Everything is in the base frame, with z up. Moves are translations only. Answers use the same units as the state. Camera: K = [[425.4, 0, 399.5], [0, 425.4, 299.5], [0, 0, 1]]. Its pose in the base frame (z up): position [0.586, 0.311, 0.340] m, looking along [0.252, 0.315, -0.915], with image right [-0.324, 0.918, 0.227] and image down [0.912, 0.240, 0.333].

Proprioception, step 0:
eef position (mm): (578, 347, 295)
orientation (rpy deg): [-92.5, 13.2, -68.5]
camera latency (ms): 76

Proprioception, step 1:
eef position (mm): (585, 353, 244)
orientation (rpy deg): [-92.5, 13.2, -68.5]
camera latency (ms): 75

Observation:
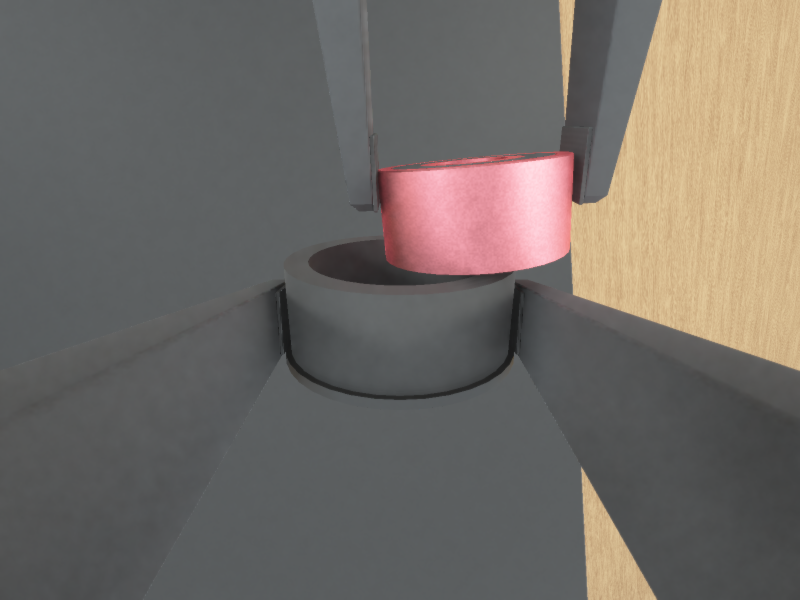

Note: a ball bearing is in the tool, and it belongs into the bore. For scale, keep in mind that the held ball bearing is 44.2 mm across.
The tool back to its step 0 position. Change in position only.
(-7, -6, 51)

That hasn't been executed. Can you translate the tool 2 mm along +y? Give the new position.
(585, 355, 244)
